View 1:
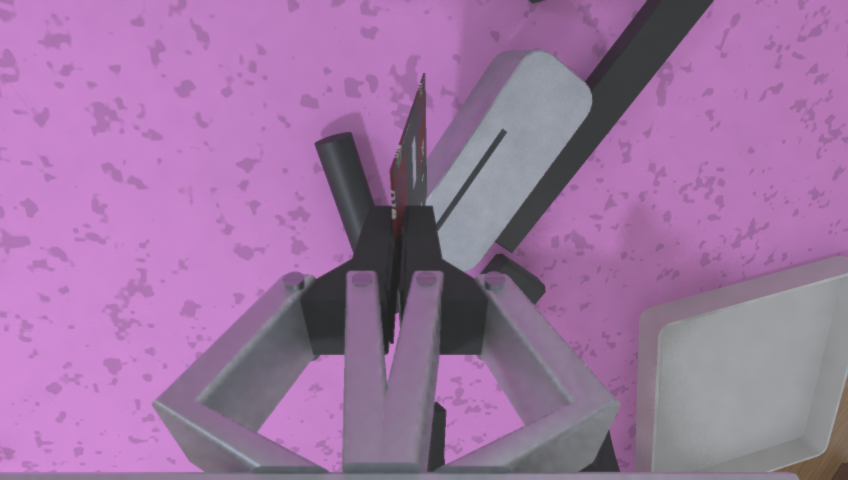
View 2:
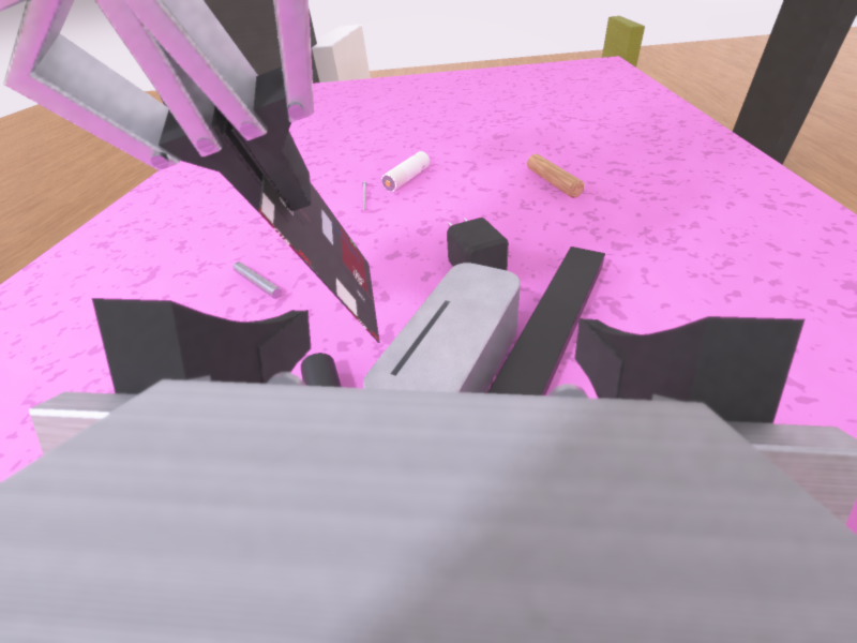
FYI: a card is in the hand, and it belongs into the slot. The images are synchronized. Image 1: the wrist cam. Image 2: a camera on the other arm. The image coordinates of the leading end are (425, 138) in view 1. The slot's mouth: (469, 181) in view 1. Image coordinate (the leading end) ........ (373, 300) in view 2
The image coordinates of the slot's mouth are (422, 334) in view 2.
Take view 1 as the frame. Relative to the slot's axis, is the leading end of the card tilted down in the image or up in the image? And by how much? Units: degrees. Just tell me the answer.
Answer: Up, 12 deg

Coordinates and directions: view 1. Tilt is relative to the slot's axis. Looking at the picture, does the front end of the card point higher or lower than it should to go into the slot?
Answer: higher

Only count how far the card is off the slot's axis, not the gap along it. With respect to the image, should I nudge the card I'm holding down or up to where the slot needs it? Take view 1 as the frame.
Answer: down

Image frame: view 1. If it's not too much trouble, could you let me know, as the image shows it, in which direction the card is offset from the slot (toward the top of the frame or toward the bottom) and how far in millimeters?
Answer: Toward the top of the frame, 21.9 mm

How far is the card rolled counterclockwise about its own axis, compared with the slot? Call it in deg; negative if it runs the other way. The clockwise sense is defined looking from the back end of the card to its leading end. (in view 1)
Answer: 36

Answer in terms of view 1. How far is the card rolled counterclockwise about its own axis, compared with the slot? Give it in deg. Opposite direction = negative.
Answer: 36

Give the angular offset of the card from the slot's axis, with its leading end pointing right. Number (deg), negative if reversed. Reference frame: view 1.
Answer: 16
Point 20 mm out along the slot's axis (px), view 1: (482, 193)
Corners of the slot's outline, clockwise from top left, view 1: (502, 128), (507, 131), (438, 231), (432, 228)
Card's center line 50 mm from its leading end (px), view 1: (412, 196)
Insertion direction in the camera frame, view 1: [-0.19, -0.37, 0.91]
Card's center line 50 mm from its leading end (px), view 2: (320, 234)
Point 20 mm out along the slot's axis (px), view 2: (418, 303)
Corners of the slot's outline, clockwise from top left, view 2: (445, 300), (450, 301), (395, 376), (389, 373)
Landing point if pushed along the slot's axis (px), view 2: (376, 312)
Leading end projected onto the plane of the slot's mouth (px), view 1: (421, 135)
